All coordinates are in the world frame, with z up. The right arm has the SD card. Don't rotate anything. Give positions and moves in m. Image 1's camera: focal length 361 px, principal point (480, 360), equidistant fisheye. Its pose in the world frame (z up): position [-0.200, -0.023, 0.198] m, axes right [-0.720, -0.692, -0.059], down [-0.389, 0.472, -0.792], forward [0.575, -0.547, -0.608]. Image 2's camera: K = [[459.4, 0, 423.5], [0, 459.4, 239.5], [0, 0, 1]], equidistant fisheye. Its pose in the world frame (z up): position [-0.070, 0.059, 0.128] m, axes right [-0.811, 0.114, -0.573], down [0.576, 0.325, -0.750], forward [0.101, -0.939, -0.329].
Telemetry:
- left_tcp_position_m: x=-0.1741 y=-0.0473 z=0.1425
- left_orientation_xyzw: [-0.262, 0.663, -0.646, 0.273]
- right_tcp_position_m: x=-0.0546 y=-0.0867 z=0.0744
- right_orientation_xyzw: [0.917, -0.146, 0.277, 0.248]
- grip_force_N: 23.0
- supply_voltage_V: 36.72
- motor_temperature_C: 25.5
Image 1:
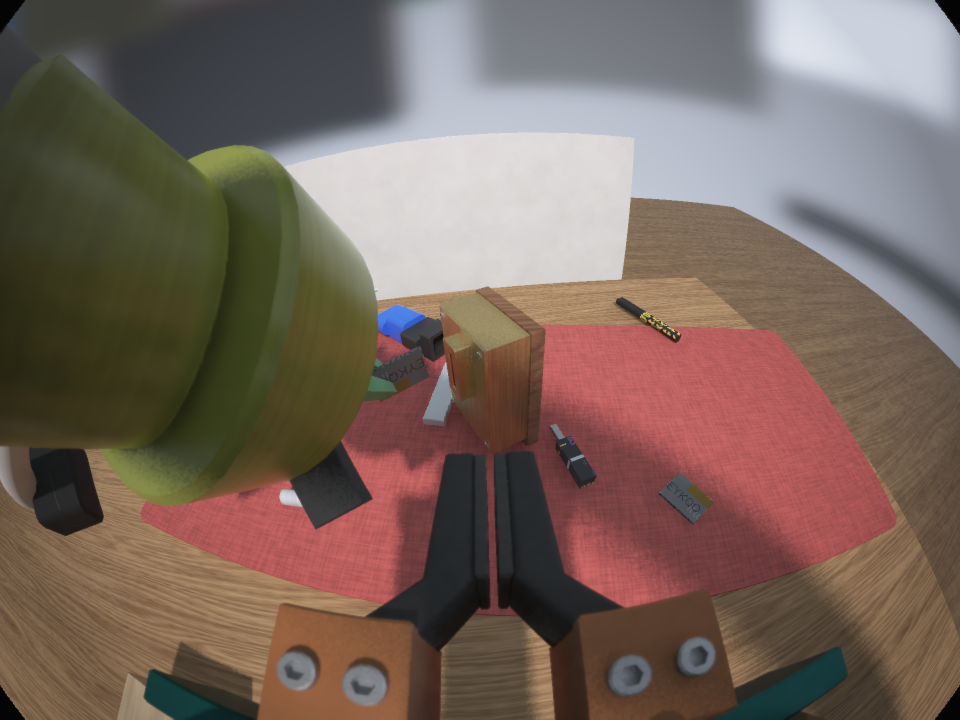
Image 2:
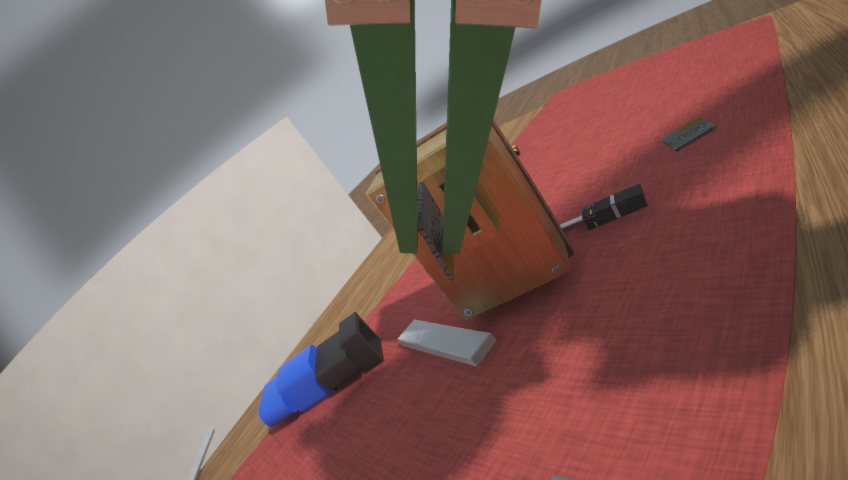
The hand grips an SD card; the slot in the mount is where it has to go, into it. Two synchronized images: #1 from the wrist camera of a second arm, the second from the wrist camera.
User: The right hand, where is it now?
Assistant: x=-0.0546 y=-0.0867 z=0.0744
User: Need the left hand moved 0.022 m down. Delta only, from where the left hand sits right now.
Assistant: x=0.0000 y=0.0000 z=-0.0220
